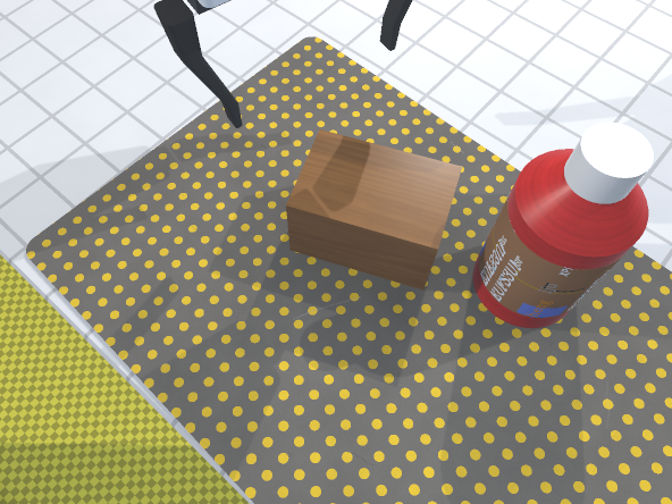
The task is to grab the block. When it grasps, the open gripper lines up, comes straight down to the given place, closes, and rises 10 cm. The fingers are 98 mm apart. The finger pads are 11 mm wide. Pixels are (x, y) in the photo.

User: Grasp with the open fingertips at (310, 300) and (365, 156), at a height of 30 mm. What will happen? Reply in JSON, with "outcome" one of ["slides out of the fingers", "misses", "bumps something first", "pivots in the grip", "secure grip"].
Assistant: {"outcome": "secure grip"}
